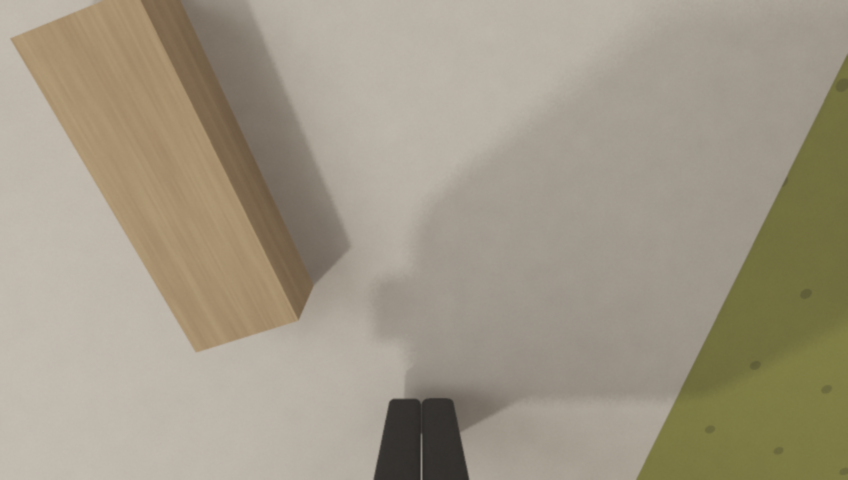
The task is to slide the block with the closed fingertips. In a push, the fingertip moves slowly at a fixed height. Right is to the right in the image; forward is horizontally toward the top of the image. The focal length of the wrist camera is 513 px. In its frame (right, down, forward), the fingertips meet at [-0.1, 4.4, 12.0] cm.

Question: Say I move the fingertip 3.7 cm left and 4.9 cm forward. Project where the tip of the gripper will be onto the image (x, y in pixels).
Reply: [237, 231]

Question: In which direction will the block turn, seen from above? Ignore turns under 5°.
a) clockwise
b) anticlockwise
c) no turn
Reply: c
